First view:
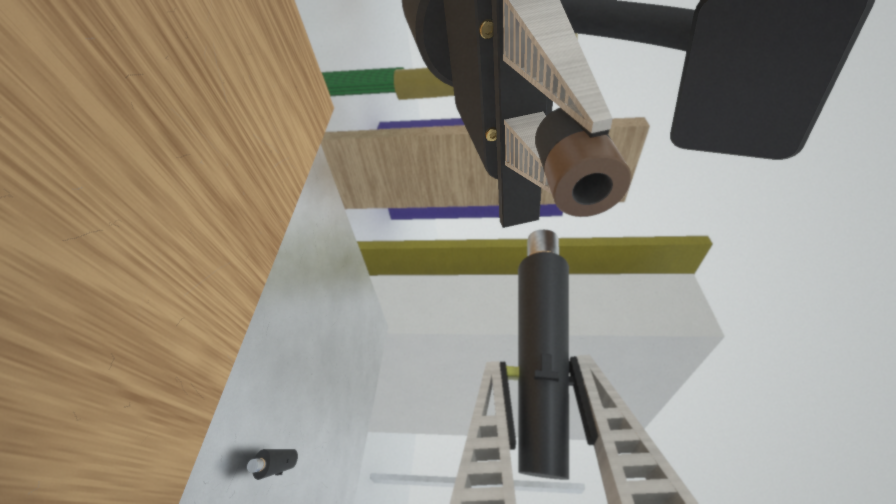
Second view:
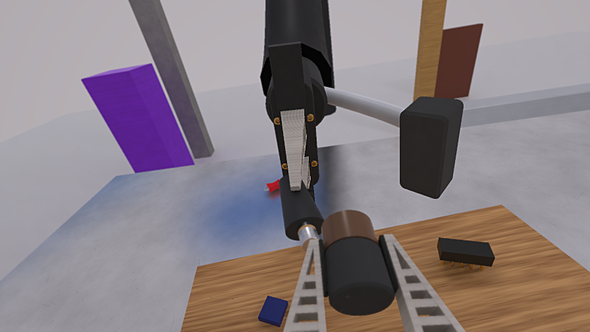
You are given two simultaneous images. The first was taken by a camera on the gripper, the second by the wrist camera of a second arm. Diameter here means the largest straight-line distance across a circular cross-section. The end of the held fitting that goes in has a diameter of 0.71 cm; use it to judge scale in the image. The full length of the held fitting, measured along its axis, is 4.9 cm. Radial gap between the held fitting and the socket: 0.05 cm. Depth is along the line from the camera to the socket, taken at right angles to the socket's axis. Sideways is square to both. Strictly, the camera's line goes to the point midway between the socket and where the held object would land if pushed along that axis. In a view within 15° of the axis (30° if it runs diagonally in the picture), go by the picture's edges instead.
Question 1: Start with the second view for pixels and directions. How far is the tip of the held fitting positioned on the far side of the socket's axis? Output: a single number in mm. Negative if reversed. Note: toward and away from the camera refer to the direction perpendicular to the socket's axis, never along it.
9.4
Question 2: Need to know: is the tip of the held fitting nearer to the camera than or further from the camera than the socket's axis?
Further
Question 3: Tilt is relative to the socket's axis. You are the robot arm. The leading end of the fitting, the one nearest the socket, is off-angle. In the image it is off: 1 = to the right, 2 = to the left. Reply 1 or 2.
1
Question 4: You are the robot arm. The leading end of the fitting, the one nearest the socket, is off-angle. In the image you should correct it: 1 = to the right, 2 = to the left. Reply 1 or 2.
2
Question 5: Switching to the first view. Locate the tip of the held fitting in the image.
(543, 237)
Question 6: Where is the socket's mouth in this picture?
(592, 189)
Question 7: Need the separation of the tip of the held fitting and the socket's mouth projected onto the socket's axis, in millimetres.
1.0 mm
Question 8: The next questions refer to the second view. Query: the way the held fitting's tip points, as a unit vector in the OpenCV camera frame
[0.17, 0.41, -0.90]
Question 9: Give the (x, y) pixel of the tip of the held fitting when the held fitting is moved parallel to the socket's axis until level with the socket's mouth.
(311, 247)
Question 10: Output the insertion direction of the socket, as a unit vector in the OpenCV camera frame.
[0.00, 0.58, -0.81]
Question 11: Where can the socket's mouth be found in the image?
(346, 226)
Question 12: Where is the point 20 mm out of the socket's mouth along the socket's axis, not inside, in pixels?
(337, 186)
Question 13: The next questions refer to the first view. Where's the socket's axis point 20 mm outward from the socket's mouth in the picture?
(623, 256)
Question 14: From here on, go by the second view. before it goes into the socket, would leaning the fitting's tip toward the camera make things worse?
yes
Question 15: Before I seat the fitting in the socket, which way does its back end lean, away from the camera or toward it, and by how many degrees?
Away from the camera, by 9 degrees.
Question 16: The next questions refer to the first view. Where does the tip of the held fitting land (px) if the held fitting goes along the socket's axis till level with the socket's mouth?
(542, 234)
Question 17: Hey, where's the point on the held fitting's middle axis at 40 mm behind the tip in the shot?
(543, 417)
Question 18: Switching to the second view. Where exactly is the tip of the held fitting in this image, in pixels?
(311, 245)
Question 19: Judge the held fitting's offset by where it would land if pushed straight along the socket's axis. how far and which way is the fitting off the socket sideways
12.5 mm left
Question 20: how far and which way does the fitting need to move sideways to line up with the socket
12.5 mm right
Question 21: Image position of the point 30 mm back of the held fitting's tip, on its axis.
(296, 200)
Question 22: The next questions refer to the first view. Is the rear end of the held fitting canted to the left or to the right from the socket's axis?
Left
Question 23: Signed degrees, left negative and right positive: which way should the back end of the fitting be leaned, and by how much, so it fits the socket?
+13°
